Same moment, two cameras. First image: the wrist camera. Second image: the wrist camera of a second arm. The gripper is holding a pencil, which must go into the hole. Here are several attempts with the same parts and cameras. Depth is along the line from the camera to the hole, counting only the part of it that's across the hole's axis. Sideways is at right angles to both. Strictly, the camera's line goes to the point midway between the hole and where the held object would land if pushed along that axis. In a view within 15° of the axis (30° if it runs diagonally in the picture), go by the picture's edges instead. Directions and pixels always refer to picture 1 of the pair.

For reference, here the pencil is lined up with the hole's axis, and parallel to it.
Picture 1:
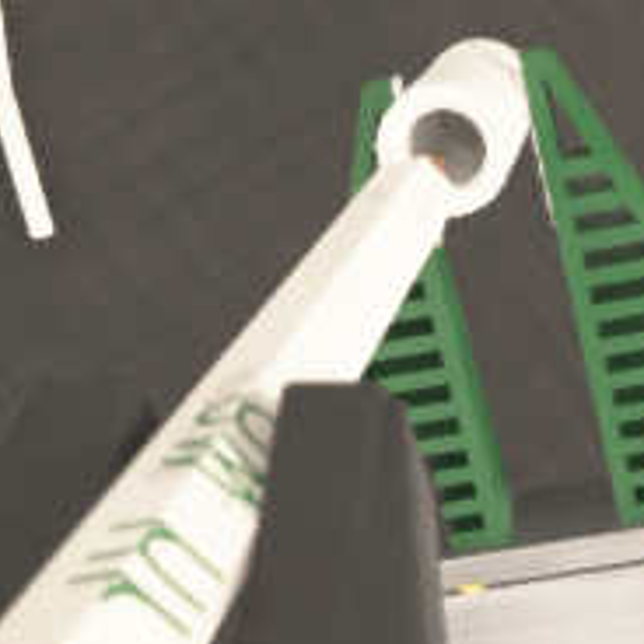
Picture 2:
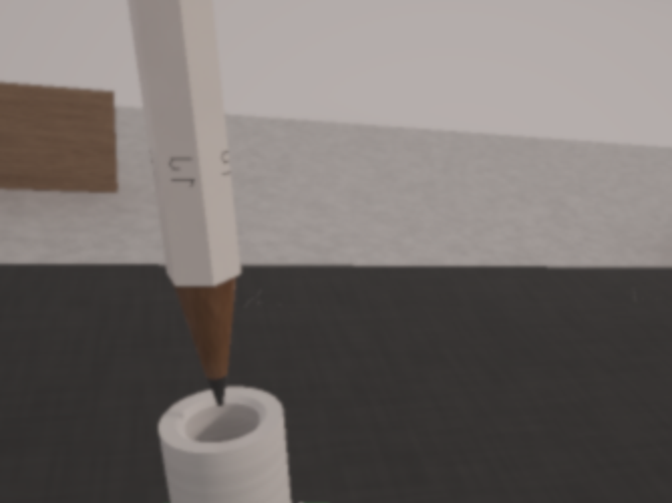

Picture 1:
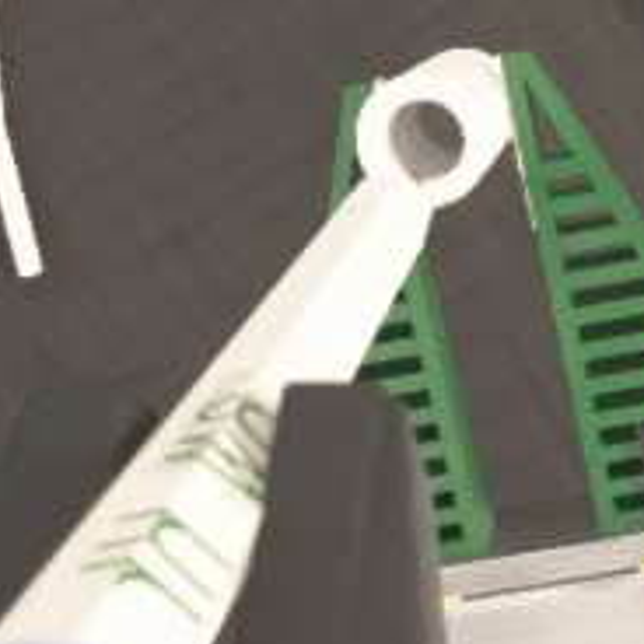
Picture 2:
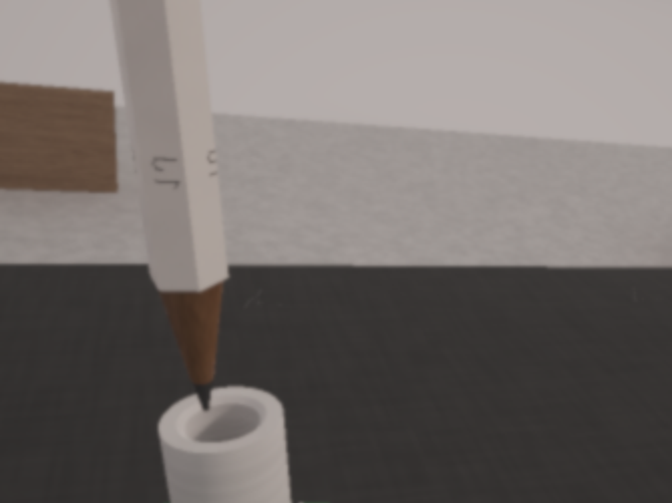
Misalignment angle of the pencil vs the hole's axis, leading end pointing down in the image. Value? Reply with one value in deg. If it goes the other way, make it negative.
-2

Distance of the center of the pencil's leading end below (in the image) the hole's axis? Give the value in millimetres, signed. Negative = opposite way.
4

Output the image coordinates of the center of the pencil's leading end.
(417, 173)

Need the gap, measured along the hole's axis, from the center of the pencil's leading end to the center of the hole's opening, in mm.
4 mm

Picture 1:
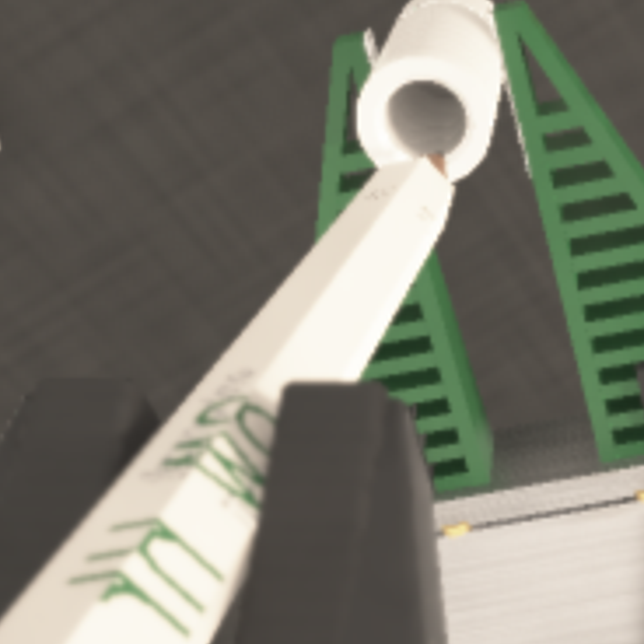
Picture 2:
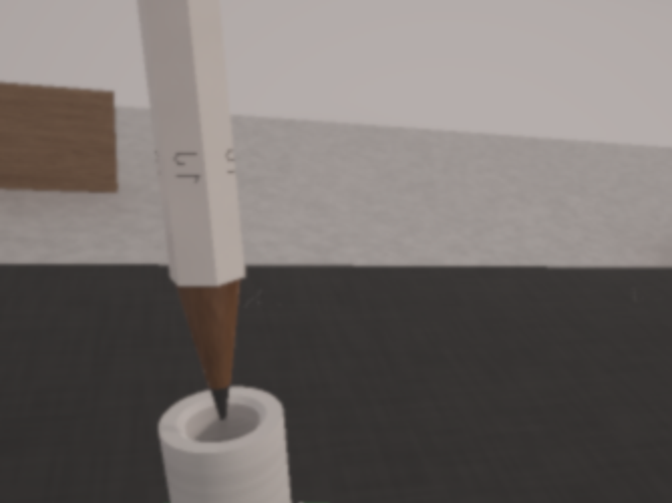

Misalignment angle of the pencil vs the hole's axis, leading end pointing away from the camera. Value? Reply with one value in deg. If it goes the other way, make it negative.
5

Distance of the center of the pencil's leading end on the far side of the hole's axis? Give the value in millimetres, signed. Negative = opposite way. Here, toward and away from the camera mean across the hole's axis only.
3

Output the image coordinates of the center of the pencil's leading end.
(440, 155)

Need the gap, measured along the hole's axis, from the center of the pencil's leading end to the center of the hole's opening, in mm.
3 mm
